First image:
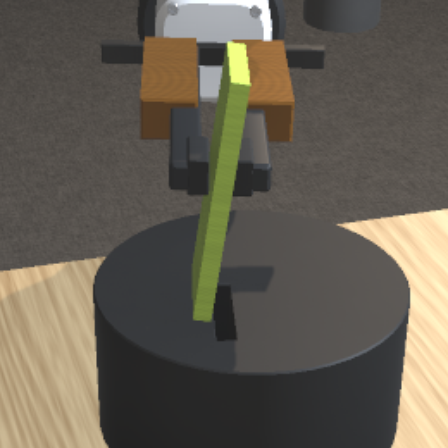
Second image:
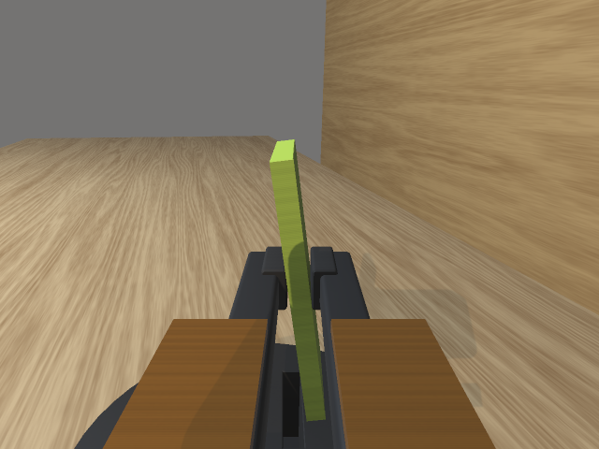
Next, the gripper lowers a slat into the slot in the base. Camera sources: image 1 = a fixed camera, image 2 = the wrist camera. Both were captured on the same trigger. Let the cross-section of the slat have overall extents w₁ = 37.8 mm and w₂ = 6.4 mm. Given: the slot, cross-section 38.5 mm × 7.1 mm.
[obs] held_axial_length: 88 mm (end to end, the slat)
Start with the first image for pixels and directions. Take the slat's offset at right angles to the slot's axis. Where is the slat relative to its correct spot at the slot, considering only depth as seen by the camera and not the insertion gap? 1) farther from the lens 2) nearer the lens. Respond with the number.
2
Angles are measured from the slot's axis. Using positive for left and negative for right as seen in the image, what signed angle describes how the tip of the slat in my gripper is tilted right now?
8°
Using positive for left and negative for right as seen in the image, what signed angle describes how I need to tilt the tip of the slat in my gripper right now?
-8°
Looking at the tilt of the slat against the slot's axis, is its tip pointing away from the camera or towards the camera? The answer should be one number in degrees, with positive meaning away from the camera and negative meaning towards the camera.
-1
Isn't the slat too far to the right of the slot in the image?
No
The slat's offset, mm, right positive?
-7.9 mm
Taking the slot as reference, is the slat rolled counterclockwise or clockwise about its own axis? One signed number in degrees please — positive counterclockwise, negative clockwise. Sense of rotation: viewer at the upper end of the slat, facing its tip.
-2
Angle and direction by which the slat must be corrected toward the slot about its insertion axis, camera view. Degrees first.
2° counterclockwise
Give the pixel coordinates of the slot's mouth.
[222, 311]
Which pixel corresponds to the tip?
[201, 293]
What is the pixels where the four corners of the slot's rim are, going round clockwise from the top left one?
[210, 284], [229, 284], [236, 339], [216, 340]
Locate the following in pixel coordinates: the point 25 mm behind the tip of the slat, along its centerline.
[210, 232]
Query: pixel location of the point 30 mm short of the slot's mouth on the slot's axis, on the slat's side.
[223, 239]
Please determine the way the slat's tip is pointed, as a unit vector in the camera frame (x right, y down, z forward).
[-0.17, 0.84, 0.51]
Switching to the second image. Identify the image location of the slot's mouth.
[292, 405]
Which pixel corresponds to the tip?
[314, 381]
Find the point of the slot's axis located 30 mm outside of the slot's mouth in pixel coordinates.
[293, 336]
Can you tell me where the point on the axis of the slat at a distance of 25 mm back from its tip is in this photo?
[306, 324]
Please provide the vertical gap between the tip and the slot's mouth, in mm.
9.0
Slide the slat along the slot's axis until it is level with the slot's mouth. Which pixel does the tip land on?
[313, 400]
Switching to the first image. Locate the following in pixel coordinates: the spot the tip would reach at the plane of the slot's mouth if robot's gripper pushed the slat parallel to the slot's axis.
[201, 314]
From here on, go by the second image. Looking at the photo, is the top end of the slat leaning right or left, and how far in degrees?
Left, 8°
